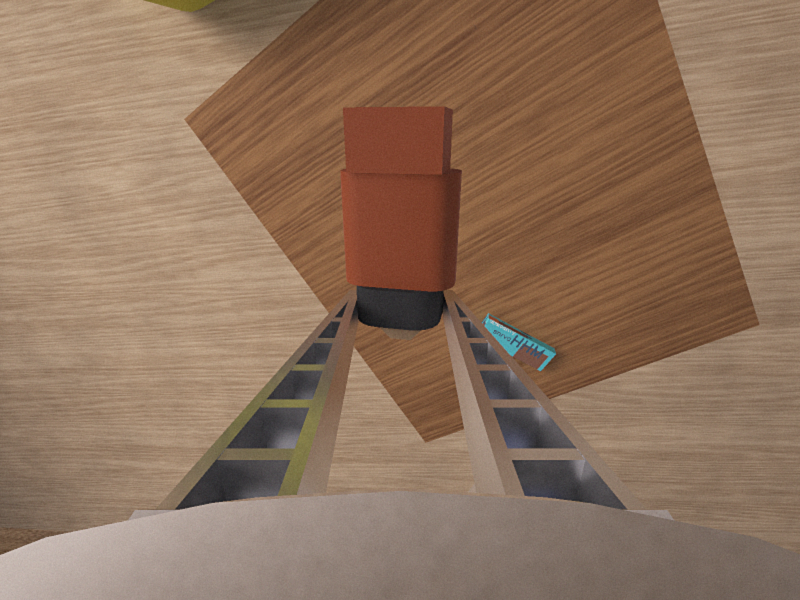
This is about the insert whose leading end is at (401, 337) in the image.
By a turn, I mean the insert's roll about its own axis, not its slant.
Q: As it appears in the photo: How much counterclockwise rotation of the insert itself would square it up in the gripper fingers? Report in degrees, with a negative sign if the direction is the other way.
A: 12
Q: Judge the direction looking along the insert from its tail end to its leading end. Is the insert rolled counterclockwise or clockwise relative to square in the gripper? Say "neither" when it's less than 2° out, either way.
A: clockwise
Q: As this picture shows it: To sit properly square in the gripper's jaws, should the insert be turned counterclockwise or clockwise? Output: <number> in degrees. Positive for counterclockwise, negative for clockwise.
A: 12
